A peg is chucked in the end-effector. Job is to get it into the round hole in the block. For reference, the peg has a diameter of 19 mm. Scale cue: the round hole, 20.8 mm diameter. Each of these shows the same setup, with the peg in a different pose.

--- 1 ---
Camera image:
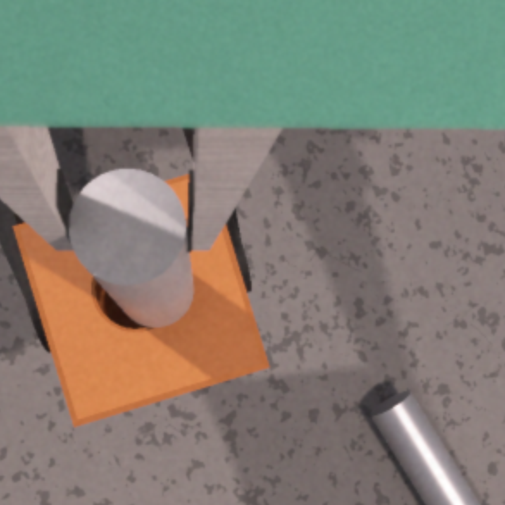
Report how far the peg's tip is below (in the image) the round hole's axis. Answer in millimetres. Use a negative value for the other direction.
1
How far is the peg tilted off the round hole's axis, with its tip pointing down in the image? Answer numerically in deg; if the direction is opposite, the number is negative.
1
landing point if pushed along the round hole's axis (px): (156, 292)

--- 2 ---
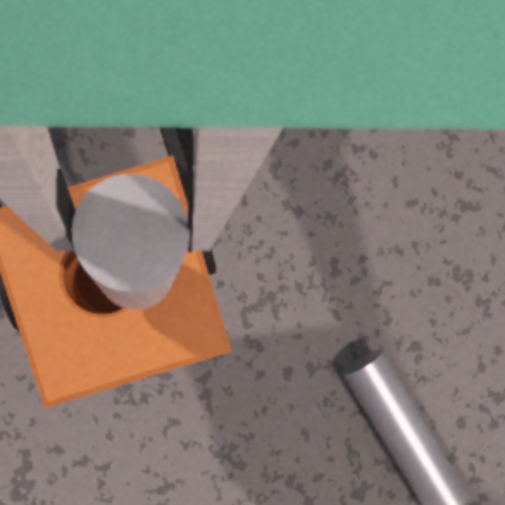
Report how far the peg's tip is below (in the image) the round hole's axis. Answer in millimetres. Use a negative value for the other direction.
0
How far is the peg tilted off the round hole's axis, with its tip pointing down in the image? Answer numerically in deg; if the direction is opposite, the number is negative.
3
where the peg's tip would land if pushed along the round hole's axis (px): (138, 273)

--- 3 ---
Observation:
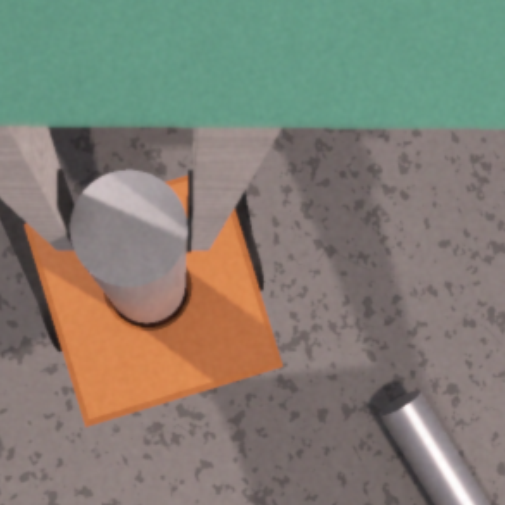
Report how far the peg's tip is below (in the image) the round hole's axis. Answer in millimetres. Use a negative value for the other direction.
0
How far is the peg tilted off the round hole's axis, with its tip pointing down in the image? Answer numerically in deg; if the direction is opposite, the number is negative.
0
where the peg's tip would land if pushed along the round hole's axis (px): (147, 286)

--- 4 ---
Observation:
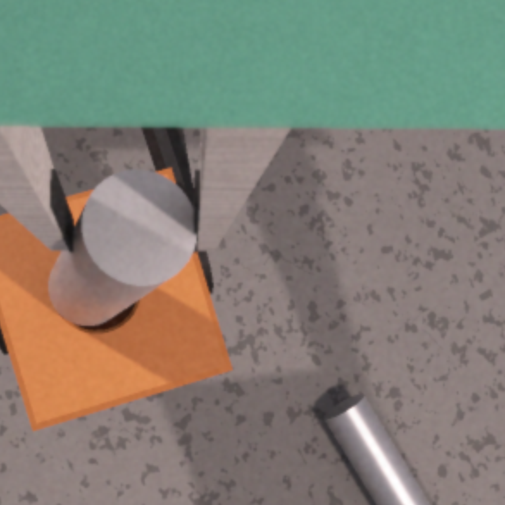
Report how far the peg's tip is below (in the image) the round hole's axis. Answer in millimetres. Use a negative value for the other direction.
0
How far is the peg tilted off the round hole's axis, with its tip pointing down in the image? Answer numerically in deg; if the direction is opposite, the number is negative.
1
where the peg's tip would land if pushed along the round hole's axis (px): (87, 289)

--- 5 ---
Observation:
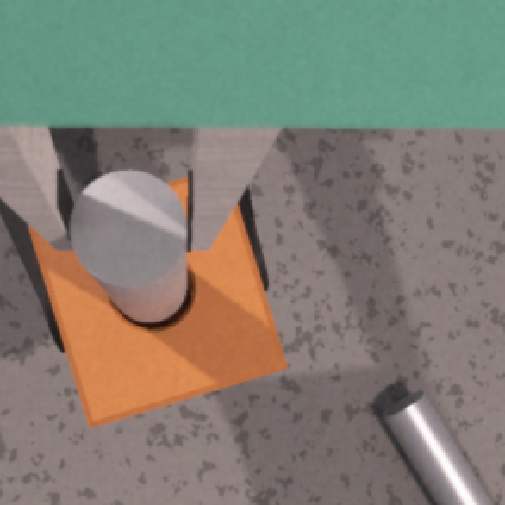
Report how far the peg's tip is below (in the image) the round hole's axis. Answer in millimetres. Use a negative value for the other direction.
0
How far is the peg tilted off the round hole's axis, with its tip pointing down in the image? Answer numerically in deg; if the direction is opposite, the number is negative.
0
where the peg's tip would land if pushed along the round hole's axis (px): (149, 285)

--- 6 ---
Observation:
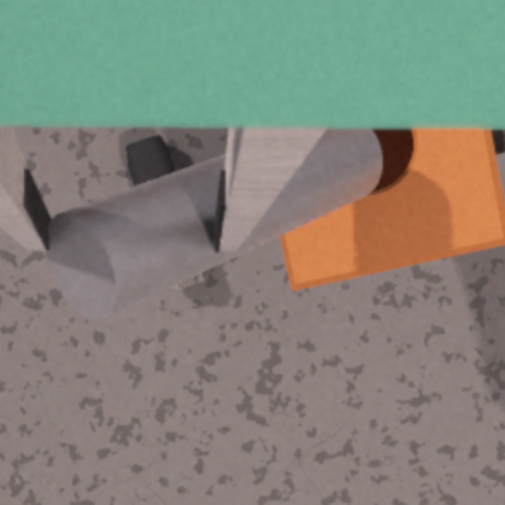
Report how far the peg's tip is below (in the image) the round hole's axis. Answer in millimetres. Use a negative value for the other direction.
4
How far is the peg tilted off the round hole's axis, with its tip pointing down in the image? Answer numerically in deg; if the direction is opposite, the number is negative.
-17
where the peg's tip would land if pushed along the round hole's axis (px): (355, 162)

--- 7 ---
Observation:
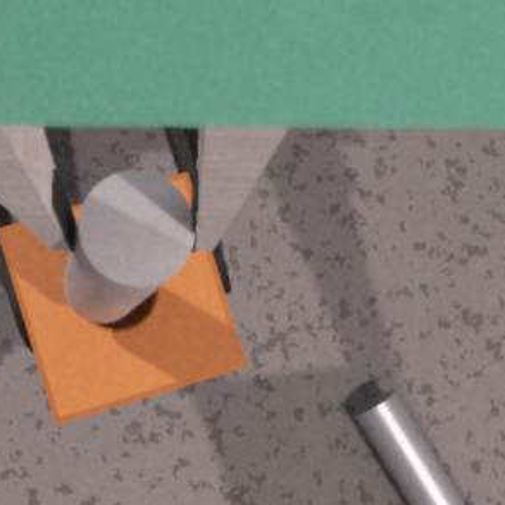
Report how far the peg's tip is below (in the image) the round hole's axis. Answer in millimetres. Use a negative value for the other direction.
0
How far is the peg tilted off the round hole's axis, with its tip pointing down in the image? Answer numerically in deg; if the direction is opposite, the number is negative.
0
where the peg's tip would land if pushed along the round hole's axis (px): (106, 291)

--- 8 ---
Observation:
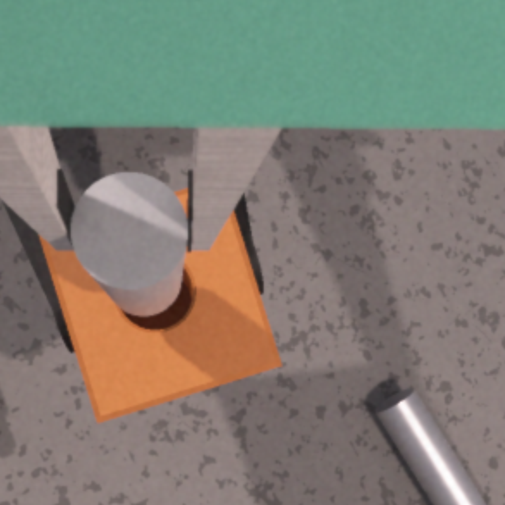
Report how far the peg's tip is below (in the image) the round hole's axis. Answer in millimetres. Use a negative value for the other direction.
-1
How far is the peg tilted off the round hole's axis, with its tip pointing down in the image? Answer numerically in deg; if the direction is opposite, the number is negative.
-2
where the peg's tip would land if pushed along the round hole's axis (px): (146, 287)
